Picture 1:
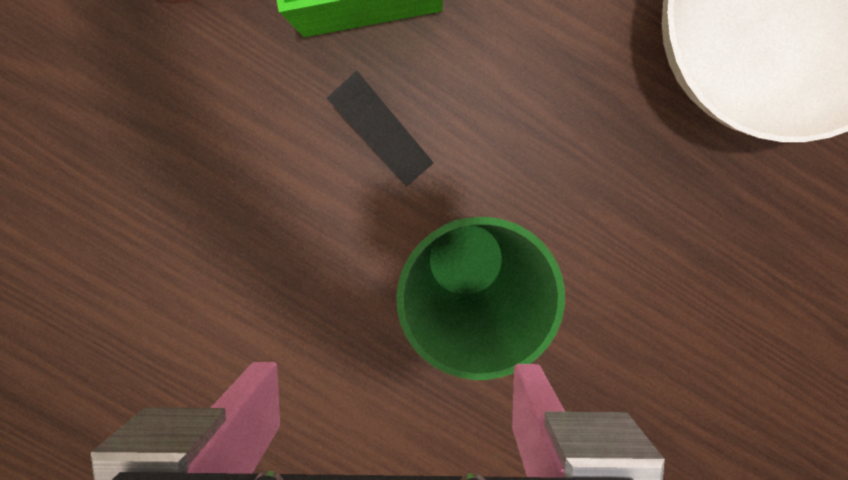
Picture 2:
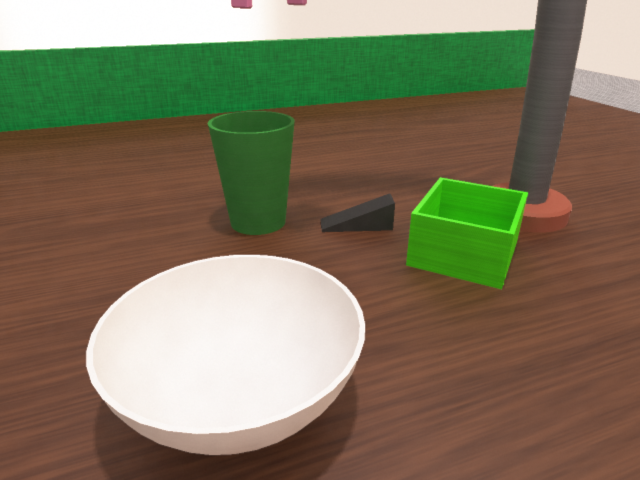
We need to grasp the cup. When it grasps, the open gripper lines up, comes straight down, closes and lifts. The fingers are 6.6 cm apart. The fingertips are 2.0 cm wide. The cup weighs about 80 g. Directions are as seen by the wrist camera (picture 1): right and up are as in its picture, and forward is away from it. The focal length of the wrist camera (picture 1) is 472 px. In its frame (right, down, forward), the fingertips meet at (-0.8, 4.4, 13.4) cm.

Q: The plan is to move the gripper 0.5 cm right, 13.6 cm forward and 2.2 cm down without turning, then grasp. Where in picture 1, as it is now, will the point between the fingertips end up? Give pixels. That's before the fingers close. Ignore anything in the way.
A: (418, 354)

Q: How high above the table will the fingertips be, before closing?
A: 7.4 cm

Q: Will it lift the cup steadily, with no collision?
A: No
